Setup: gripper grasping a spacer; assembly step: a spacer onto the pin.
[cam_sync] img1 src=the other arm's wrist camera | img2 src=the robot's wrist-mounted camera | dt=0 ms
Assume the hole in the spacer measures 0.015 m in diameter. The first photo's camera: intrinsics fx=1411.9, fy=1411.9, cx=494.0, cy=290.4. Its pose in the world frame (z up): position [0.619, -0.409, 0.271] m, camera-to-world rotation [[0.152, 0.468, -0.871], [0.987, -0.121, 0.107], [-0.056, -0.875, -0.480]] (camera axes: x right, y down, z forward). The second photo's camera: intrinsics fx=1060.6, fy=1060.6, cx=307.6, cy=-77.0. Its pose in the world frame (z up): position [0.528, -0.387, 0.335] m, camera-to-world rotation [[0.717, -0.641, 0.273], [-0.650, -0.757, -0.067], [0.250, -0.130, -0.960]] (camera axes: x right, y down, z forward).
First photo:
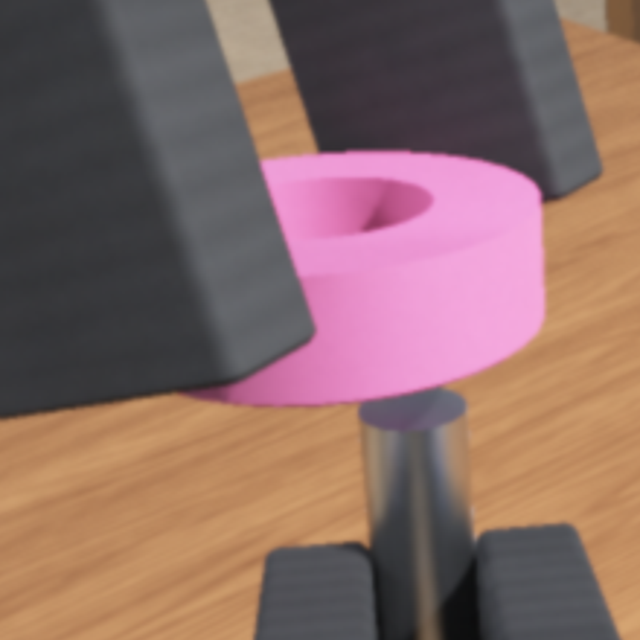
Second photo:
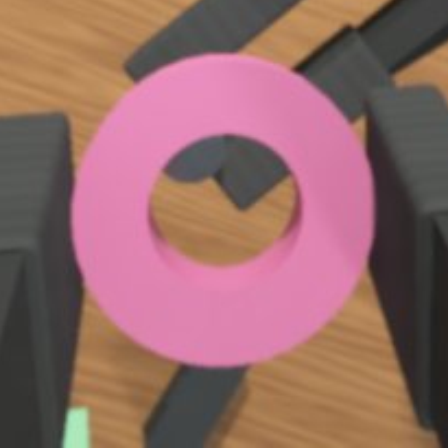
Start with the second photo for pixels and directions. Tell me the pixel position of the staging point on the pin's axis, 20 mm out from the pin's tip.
[190, 182]
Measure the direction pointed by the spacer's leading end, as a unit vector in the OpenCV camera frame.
[-0.11, 0.05, 0.99]
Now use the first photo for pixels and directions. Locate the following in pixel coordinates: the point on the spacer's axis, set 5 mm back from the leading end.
[326, 252]
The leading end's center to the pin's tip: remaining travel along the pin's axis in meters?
0.0070 m
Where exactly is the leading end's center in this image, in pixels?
[333, 322]
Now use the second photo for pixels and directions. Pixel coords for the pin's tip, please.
[190, 148]
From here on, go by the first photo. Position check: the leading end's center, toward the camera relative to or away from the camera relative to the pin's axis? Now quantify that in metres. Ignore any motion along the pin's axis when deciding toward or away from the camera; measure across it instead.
toward, 0.0003 m
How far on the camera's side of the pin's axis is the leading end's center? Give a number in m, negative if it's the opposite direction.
+0.0003
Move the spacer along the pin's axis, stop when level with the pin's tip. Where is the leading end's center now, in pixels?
[341, 415]
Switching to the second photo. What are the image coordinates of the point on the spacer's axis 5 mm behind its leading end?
[224, 204]
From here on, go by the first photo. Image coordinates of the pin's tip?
[412, 407]
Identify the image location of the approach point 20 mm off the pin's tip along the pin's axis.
[392, 131]
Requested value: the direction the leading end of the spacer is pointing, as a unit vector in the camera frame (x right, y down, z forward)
[0.05, 0.94, 0.33]
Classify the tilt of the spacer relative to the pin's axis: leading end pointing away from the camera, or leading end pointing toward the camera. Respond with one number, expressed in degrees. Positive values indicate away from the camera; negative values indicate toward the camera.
0.0
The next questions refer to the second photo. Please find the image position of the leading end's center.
[223, 194]
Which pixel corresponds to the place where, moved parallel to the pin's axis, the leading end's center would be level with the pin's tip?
[221, 181]
